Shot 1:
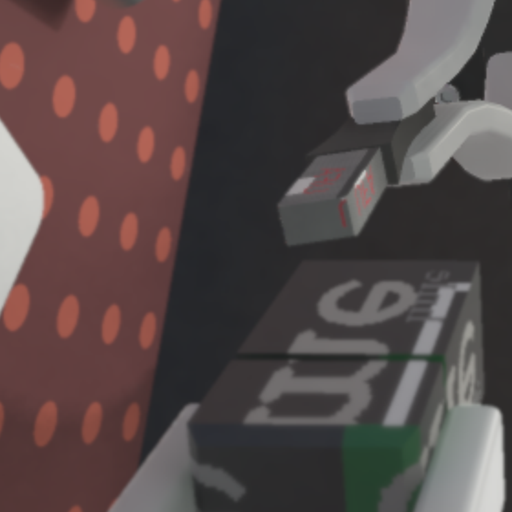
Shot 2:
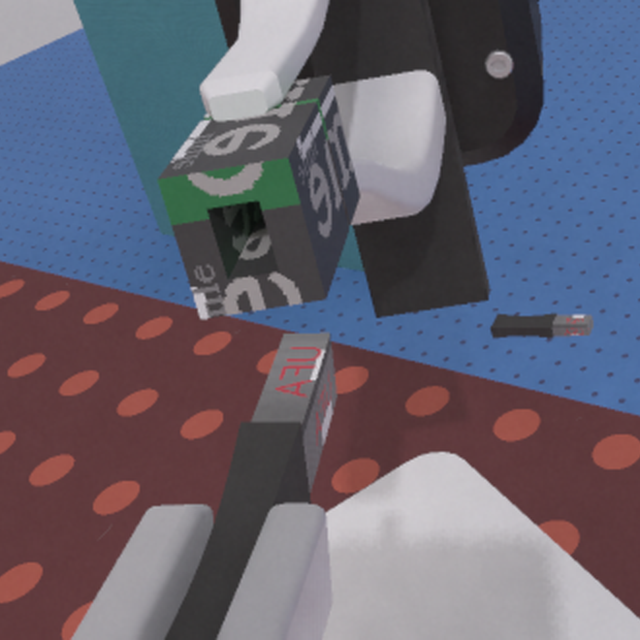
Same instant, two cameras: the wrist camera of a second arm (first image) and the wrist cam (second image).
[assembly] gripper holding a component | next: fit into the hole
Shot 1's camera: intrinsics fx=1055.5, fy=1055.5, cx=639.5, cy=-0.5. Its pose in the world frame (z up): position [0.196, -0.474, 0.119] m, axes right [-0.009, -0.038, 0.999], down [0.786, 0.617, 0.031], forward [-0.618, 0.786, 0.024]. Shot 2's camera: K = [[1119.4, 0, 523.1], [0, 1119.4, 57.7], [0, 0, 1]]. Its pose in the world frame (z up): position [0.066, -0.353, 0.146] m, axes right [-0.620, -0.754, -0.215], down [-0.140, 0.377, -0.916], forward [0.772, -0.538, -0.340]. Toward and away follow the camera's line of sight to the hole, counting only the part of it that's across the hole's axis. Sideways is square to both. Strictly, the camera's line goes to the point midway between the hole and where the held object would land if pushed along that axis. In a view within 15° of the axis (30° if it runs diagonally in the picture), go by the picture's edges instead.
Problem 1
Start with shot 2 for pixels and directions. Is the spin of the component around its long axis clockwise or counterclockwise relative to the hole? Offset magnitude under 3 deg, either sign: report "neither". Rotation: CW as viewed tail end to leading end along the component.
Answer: Clockwise
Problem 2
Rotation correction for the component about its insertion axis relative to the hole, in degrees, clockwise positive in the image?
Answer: -8.5
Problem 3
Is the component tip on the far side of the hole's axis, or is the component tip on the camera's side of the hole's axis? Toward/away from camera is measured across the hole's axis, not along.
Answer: Far side
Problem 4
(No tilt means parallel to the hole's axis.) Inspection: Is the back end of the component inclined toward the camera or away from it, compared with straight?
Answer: The back end is inclined 2.6° away from the camera.
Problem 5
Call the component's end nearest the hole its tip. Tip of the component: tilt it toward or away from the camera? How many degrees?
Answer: Away, 2.6°
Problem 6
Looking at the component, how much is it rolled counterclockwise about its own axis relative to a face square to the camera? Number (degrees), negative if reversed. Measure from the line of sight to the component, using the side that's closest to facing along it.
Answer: +20.4
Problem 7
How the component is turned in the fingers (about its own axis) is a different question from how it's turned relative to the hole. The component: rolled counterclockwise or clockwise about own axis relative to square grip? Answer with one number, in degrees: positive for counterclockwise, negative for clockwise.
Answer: -0.1
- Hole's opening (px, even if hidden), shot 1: [394, 327]
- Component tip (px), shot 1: [316, 221]
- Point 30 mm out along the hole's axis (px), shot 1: [458, 191]
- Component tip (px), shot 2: [311, 363]
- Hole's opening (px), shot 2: [243, 240]
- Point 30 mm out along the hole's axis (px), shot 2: [138, 444]
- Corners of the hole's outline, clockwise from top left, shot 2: [206, 208], [259, 200], [279, 271], [227, 280]
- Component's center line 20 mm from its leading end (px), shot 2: [257, 530]
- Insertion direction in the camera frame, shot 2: [0.01, -0.32, 0.95]
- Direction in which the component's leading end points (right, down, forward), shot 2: [0.02, -0.36, 0.93]
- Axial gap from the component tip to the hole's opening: 0.84 cm
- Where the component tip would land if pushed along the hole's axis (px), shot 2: [327, 313]
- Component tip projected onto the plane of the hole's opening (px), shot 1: [285, 262]
